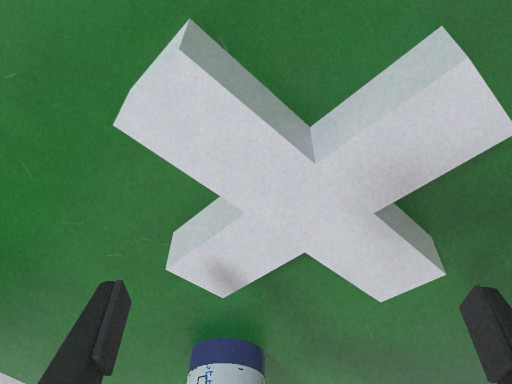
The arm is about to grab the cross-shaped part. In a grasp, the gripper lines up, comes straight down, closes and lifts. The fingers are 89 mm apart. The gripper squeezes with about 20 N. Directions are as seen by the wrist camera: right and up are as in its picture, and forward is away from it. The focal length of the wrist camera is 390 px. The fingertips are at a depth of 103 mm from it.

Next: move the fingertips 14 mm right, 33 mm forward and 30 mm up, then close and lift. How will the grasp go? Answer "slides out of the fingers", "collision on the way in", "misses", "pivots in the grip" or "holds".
holds

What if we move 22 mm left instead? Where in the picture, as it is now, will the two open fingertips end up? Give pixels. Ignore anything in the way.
[43, 288] and [380, 294]
